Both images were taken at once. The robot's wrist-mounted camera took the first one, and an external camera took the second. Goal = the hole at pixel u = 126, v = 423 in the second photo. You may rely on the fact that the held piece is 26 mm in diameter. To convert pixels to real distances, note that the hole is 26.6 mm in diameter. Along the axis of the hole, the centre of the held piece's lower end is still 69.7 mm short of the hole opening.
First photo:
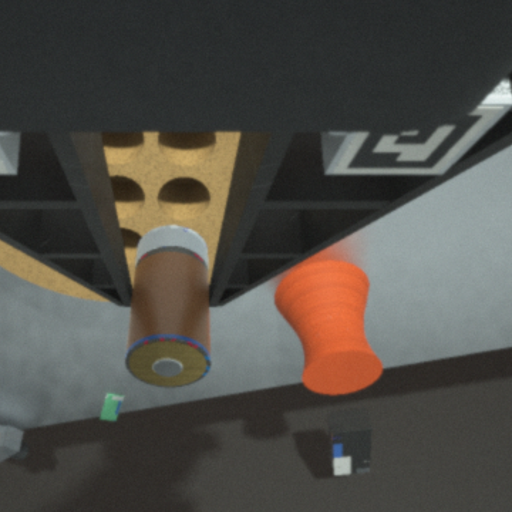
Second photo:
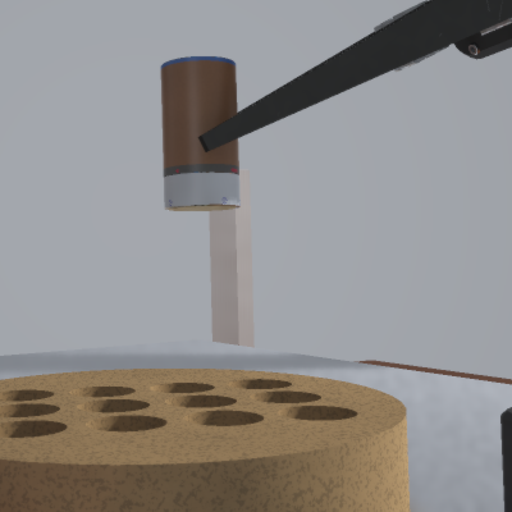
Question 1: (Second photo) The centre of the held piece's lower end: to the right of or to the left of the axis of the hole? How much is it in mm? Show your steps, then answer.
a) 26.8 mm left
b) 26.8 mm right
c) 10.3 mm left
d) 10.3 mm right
Tip at (202, 208), hole at (126, 423)
Gap along the axis ≈ 69.7 mm
Pushed straight in, it lands at (207, 414)
Its miss has a component of 81.0 px to the right
Scale that way ≈ 3.02 px/mm
Offset = 81.0 / 3.02 = 26.8 mm
So: b
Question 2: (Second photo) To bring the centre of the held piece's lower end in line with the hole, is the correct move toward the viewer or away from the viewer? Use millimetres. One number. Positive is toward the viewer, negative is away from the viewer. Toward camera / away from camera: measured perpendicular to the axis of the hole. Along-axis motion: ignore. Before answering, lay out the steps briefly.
The second photo: tip at (202, 208), hole at (126, 423)
The first photo: tip at (172, 252), hole at (183, 199)
Let g be the gap along the axis, d the offset away from the second photo's camera, and s the offset to the right in the second photo
s ≈ 26.8 mm
In the second photo it looks 70.4 mm out along the axis: 0.98 g + 0.19 d - 0.01 s = 70.4
In the first photo it looks -4.6 mm across the axis (right is positive): -0.97 d + 0.25 s = -4.6
Solving: g = 69.9 mm, d = 11.6 mm
So: 11.6
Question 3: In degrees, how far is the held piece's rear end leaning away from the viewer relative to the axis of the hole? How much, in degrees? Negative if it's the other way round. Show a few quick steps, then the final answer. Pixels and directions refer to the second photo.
If it were straight, the held piece would be seen about 93° from end-on
It's seen about 94° from end-on
Its rear end leans 94 - 93 = 1° away from the viewer, so its tip points toward the viewer
So: 1
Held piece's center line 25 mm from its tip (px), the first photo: (170, 303)
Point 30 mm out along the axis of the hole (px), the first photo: (184, 239)
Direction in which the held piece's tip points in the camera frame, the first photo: [0.03, -0.74, 0.67]
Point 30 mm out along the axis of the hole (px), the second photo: (124, 330)
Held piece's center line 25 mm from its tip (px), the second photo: (200, 136)
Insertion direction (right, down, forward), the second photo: [0.02, 1.00, -0.05]
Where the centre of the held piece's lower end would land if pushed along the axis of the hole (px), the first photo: (172, 148)
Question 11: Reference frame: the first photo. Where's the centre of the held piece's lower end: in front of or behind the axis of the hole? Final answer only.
In front
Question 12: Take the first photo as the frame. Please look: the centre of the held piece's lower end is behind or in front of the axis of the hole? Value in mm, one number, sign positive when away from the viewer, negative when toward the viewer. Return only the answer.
-28.8
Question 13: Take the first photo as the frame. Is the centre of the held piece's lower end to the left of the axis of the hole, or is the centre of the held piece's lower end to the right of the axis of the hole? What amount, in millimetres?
5.0 mm left
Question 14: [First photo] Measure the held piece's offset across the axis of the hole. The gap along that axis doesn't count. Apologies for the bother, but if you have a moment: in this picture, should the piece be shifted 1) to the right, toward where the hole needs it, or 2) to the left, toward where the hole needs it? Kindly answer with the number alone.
1
